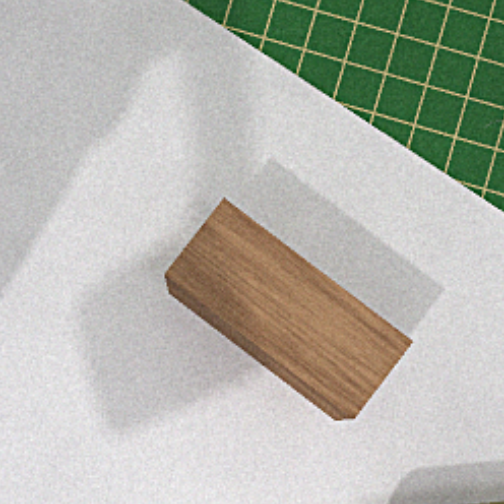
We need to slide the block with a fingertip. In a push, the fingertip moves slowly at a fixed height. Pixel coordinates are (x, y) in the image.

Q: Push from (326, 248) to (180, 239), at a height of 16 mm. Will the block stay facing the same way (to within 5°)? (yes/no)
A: no
